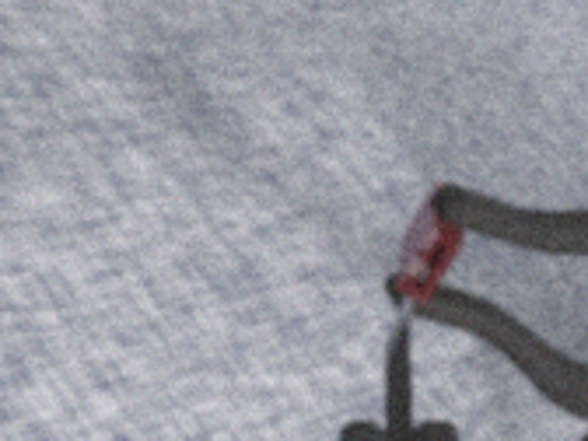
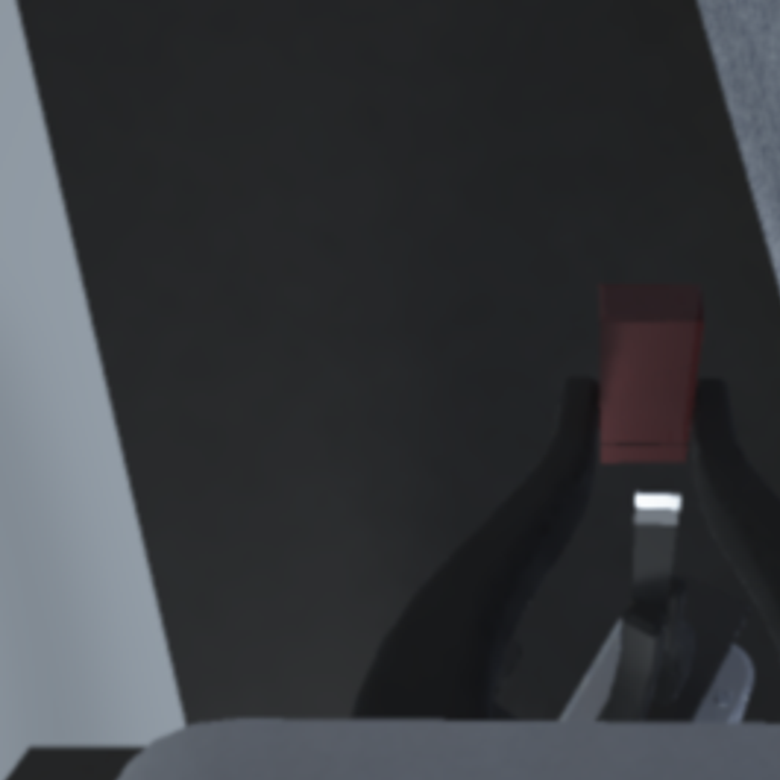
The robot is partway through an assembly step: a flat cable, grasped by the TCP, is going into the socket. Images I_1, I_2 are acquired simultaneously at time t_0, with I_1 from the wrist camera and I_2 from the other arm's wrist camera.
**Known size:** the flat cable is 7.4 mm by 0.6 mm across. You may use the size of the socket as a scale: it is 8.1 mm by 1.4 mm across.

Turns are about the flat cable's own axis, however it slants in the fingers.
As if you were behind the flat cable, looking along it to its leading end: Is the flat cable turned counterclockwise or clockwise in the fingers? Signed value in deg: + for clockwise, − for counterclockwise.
26.6
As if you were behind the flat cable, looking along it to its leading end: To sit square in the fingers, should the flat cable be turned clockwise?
No
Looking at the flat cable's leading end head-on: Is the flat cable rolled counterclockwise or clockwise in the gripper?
Counterclockwise
